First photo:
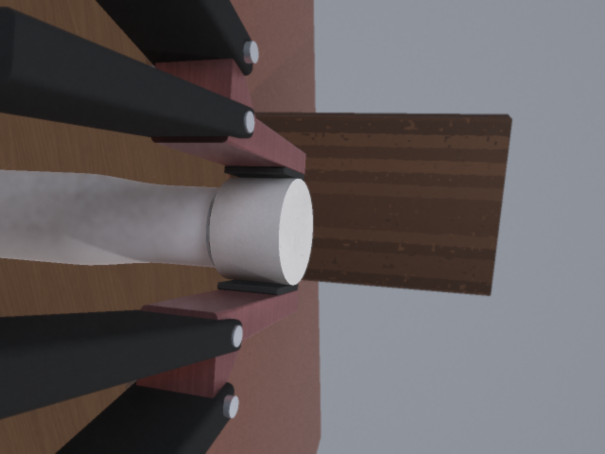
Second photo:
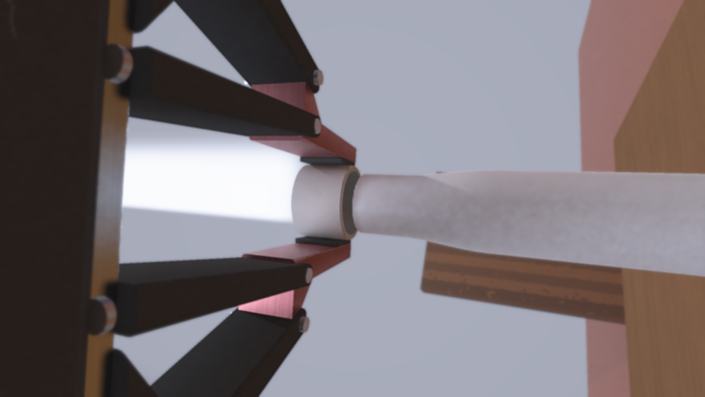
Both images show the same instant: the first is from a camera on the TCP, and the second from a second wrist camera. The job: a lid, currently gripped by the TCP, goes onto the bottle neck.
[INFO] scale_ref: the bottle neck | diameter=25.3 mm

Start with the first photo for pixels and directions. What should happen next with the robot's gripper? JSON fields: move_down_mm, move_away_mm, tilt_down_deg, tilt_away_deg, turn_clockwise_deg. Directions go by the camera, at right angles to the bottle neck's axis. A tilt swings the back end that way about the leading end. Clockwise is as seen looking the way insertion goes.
{"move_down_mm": 0.1, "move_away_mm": 2.2, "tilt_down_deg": 0, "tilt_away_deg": 5, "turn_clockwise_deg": 0}
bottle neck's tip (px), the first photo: x=223, y=227
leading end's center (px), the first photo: x=232, y=228
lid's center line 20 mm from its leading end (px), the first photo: x=293, y=231
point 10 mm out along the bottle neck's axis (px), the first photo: x=253, y=229
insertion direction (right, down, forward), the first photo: [-0.97, -0.06, 0.22]
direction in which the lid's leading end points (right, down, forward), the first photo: [-0.95, -0.05, 0.31]
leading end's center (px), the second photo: x=353, y=202
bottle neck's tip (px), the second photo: x=363, y=203
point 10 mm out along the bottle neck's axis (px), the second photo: x=342, y=202
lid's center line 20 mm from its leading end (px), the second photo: x=310, y=200
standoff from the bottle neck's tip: 4 mm
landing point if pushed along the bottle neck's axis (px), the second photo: x=361, y=203
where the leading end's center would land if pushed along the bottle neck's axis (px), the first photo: x=221, y=227

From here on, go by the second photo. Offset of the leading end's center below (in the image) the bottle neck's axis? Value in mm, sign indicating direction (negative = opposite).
0

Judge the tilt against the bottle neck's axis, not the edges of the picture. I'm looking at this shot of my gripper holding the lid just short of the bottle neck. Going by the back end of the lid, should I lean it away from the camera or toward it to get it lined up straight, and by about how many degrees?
Away from the camera, 5°

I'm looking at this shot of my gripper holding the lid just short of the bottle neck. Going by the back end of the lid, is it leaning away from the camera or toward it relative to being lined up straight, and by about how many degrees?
Toward the camera, 5°

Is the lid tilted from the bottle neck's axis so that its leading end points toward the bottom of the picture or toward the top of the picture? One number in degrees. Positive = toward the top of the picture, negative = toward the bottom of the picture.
0
